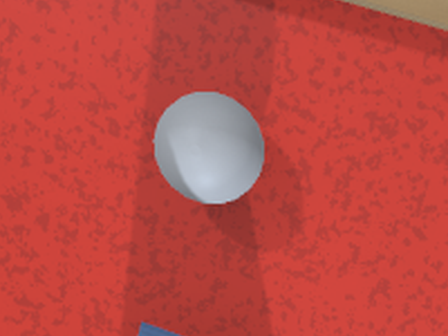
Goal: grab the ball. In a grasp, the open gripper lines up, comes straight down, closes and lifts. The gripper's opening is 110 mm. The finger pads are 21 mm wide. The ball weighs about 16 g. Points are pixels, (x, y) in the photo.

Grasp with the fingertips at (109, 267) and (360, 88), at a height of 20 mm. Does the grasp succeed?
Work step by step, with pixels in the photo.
Way in: clear.
The fingers overlap it by 16 mm from their tips.
Width at the pads: 35 mm
Once gripped, the pads press on it about 15° from head-on.
Weight: about 16 g
Center of mass: (210, 148), 10 mm horizontally from the middle of where it's gripped
The pads can hold that.
Answer: Yes
